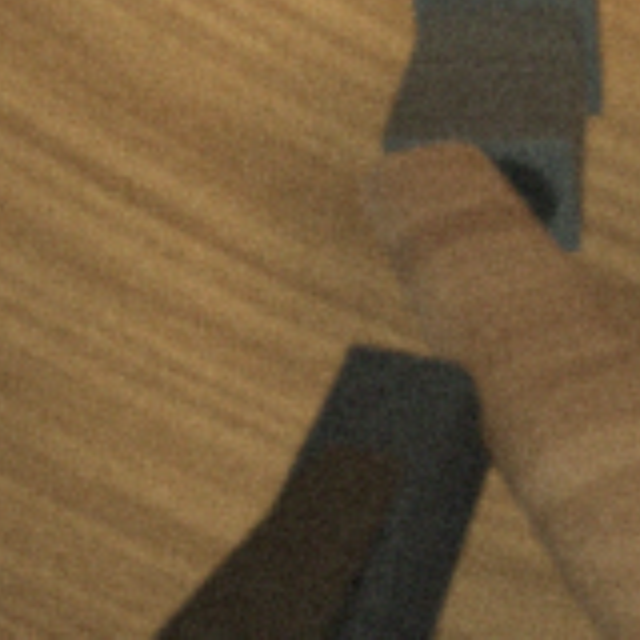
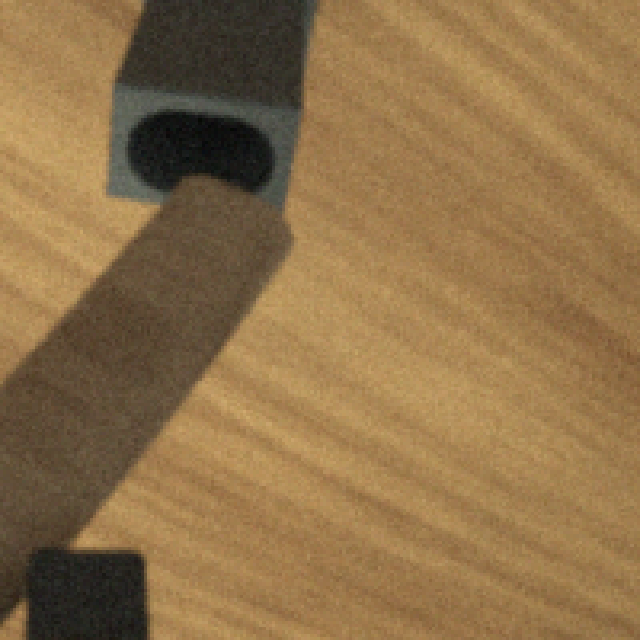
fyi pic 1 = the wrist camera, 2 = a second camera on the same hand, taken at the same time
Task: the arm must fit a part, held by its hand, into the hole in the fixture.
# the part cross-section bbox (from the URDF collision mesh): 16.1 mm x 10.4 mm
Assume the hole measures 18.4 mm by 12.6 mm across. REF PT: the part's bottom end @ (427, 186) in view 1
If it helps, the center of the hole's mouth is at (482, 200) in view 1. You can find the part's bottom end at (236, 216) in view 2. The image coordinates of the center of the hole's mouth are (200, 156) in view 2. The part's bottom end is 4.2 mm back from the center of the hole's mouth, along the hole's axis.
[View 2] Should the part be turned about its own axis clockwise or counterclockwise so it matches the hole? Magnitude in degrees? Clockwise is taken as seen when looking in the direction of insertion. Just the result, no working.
clockwise, 1°
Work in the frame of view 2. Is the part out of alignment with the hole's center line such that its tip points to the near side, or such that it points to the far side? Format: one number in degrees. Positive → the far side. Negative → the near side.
-12
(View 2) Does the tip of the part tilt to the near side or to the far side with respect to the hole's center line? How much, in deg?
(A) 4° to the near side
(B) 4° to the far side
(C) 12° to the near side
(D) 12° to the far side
C
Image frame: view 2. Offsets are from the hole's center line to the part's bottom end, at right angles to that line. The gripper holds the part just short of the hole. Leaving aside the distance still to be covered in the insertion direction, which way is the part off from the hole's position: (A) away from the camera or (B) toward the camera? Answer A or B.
A
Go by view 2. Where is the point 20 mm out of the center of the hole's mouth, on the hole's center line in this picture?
(177, 261)
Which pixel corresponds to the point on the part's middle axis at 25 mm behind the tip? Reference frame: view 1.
(486, 279)
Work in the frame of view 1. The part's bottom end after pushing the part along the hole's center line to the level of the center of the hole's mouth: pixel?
(432, 166)
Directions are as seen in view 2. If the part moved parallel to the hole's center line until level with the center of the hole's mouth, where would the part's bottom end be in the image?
(238, 196)
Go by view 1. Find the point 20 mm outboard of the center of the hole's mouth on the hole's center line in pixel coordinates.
(464, 308)
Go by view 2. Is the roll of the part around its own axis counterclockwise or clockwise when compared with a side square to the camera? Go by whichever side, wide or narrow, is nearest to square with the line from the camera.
counterclockwise
